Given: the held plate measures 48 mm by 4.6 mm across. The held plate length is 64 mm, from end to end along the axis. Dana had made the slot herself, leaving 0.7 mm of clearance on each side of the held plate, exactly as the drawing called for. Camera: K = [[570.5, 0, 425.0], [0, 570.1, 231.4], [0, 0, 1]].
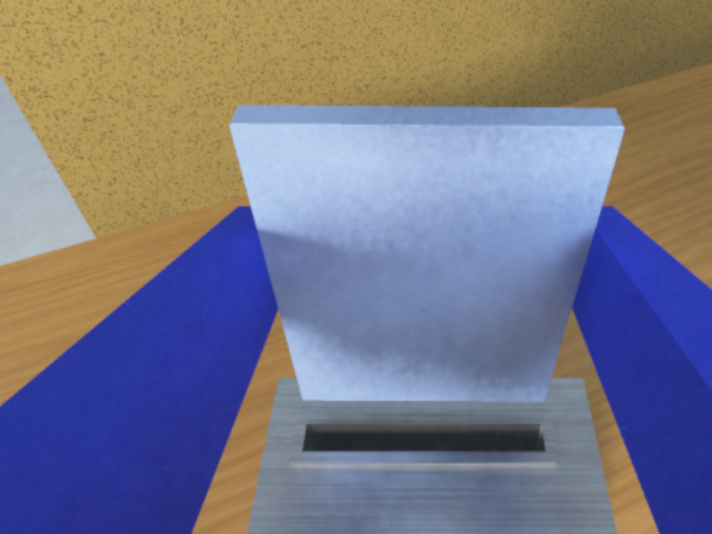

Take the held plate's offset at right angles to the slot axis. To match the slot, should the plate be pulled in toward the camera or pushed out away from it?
Pulled in
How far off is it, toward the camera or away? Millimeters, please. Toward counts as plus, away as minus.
-5.6 mm
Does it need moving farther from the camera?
No.
